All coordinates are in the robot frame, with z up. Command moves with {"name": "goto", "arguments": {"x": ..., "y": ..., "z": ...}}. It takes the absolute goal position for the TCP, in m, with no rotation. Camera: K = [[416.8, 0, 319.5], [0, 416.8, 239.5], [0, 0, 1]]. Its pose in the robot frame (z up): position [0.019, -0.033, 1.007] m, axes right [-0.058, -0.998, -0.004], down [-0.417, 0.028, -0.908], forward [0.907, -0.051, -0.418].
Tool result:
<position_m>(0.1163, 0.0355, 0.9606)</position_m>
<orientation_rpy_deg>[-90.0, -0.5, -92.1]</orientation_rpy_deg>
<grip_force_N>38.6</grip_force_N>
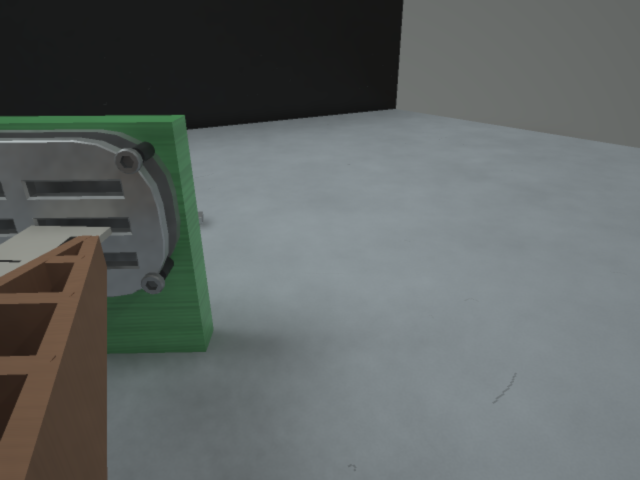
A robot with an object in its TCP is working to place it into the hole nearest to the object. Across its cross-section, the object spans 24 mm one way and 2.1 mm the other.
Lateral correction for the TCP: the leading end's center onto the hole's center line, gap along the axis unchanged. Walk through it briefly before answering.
Now at (0.1163, 0.0355, 0.9606)
Move by (-0.0001, -0.0027, 0.0002)
x: 0.1163 - 0.0001 = 0.1162
y: 0.0355 - 0.0027 = 0.0328
z: 0.9606 + 0.0002 = 0.9608
Answer: {"name": "goto", "arguments": {"x": 0.1162, "y": 0.0328, "z": 0.9608}}
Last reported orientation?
[-90.0, -0.5, -92.1]
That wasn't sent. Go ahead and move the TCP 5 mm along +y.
{"name": "goto", "arguments": {"x": 0.1163, "y": 0.0405, "z": 0.9606}}
